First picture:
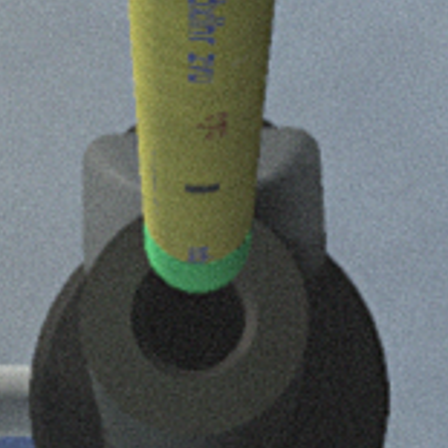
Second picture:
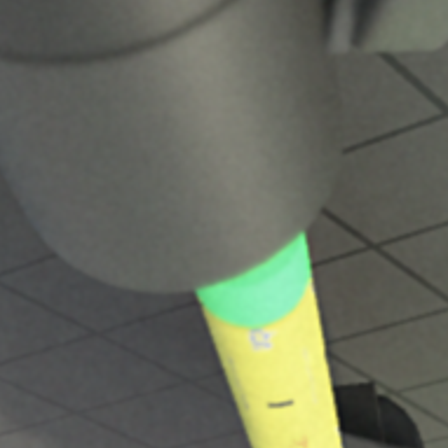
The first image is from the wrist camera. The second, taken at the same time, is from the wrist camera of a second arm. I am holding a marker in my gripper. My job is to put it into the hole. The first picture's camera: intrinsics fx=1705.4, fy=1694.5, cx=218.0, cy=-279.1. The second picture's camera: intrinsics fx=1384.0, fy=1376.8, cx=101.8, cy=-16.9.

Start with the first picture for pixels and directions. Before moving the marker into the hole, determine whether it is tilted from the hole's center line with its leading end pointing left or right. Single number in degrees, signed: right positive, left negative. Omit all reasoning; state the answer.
-1
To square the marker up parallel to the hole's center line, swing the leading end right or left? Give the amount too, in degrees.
right, 1°
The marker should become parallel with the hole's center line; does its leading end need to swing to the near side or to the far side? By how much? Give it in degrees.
near side, 1°
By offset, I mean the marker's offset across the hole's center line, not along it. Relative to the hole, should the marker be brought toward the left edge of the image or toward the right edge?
It should be brought toward the left edge.
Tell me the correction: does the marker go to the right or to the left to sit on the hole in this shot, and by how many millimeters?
To the left, 0.8 millimeters
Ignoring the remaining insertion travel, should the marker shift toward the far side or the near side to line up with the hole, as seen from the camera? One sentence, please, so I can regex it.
It should shift toward the near side.
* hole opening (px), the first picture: [194, 314]
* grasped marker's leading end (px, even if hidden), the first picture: [198, 241]
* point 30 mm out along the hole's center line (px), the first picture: [190, 239]
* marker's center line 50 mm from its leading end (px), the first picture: [200, 76]
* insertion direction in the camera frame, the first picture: [0.00, 0.56, 0.83]
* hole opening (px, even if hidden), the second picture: [174, 135]
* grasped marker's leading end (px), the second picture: [238, 224]
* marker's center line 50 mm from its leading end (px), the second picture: [282, 391]
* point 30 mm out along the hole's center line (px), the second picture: [223, 277]
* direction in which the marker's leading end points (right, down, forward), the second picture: [-0.19, -0.56, -0.81]
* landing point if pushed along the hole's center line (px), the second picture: [208, 123]
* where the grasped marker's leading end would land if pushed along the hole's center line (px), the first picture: [199, 289]
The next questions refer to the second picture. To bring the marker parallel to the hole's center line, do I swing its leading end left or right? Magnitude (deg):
left, 1°
